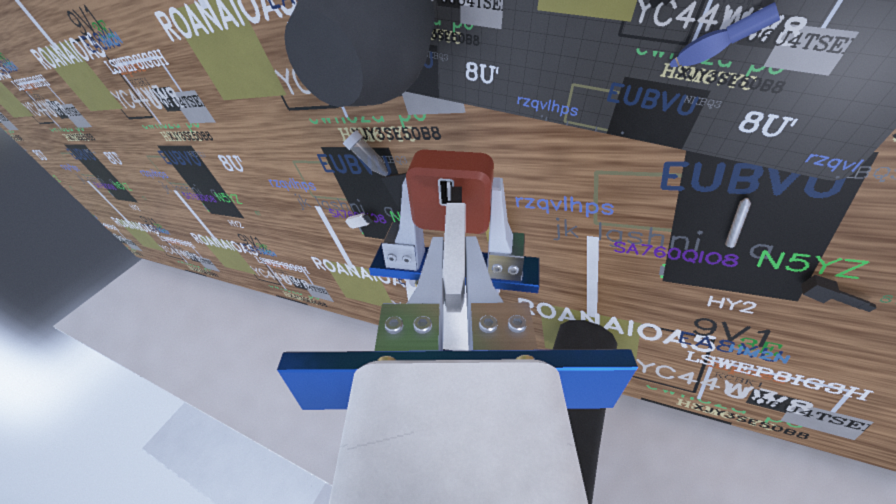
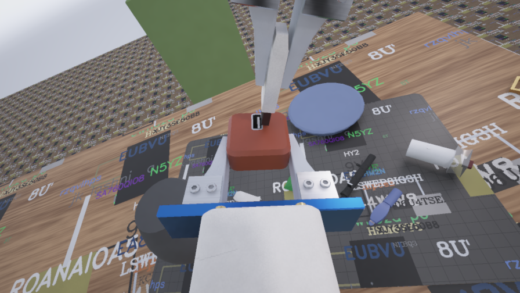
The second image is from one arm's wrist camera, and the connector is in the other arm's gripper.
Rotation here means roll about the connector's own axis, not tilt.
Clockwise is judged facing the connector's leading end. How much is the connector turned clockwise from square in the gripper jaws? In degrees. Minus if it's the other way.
0
